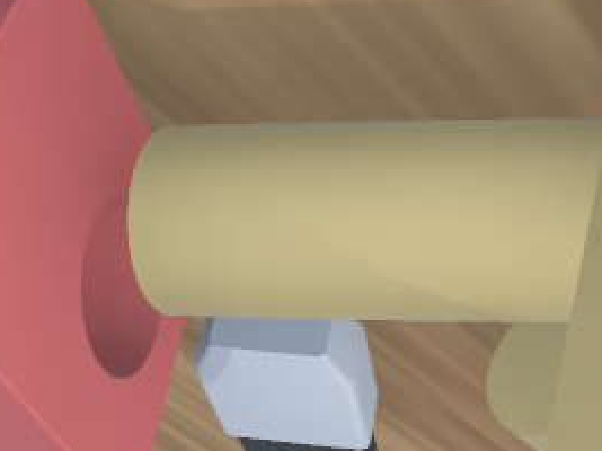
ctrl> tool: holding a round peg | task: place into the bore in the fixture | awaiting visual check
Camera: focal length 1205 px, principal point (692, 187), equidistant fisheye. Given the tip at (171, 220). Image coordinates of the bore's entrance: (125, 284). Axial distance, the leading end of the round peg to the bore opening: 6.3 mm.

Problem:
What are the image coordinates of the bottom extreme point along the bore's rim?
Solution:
(124, 378)
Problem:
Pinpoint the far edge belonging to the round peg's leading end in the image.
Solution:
(209, 223)
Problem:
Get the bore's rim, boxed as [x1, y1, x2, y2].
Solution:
[81, 190, 163, 378]
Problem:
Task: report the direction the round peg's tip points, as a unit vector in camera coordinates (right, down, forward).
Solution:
[-1.00, 0.01, 0.03]
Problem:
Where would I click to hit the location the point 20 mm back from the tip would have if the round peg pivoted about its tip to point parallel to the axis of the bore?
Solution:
(341, 223)
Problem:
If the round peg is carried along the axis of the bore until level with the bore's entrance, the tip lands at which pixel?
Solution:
(121, 219)
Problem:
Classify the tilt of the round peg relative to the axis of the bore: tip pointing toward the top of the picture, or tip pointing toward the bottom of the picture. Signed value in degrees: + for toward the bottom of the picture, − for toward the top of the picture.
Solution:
1
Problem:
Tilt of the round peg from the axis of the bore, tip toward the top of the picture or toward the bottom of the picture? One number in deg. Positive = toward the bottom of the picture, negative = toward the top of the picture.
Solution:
1
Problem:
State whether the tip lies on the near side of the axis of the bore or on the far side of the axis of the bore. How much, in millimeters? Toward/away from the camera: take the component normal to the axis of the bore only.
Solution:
near side, 1.4 mm
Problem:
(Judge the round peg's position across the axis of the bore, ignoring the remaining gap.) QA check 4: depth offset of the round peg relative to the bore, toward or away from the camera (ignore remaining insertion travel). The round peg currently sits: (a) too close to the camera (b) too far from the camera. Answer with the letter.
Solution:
a
